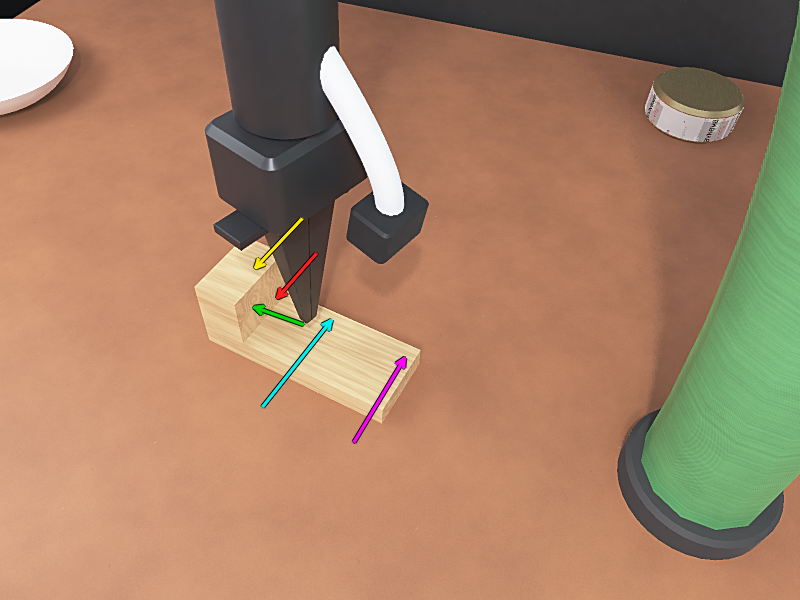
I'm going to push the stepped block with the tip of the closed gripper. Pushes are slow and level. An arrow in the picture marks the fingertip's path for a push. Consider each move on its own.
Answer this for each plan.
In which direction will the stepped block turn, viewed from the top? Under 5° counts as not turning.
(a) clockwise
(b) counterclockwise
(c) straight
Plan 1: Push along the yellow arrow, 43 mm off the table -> b
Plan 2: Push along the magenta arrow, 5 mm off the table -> b
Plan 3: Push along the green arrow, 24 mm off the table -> c
